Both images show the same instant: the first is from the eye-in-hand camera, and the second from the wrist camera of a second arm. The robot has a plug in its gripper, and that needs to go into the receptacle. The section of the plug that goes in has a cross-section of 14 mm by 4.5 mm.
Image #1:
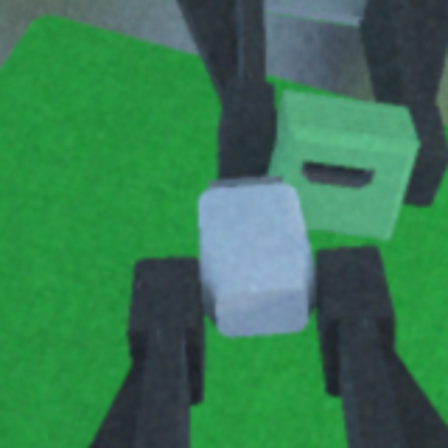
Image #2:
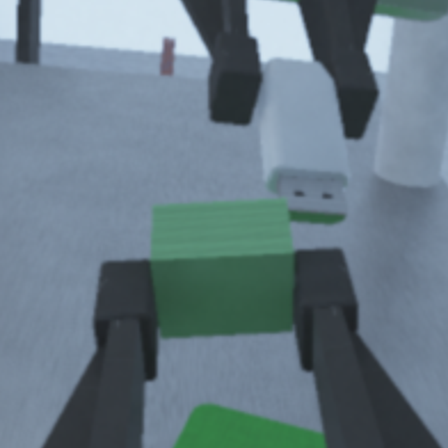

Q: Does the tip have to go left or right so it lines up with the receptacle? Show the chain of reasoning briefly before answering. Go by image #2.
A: Tip at (312, 217), receptacle at (229, 224)
Gap along the axis ≈ 3.7 mm
Pushed straight in, it lands at (315, 231)
Its miss has a component of 84.4 px right
Scale that way ≈ 4.91 px/mm
Offset = 84.4 / 4.91 = 17.2 mm
Answer: left

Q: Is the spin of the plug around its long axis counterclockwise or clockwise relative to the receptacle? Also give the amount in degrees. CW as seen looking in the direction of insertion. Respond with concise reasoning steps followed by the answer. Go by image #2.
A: Across its tip, its midline runs from (280, 215) to (344, 220)
Matched to the receptacle, that would run from (279, 219) to (346, 216)
So it's rolled about 13° counterclockwise
Answer: 13° counterclockwise

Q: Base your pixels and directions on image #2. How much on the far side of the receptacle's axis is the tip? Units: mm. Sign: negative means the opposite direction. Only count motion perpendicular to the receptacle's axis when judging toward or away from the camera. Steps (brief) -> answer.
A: Image #2: tip at (312, 217), receptacle at (229, 224)
Image #1: tip at (246, 188), receptacle at (336, 175)
Let g be the gap along the axis, d the offset away from image #2's camera, and s the offset to the right in image #2
s ≈ 17.2 mm
In image #2 it looks 0.4 mm out along the axis: 0.72 g - 0.69 d + 0.05 s = 0.4
In image #1 it looks -0.8 mm out along the axis: 0.56 g + 0.74 d - 0.37 s = -0.8
Solving: g = 3.8 mm, d = 4.6 mm
Answer: +4.6

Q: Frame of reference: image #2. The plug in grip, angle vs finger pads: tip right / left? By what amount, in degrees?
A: 2° right

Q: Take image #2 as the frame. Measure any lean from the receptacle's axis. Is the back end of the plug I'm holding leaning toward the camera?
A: Yes.

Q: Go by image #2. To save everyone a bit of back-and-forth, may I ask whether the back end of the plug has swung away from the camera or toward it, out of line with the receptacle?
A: Toward
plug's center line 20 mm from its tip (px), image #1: (252, 237)
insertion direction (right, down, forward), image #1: [-0.03, -0.47, 0.88]
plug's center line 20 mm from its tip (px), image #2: (302, 144)
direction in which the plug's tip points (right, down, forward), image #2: [0.04, 0.73, -0.68]
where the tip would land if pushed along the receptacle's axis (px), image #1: (245, 177)

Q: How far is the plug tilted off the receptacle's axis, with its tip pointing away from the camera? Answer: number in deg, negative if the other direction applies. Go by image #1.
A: +9
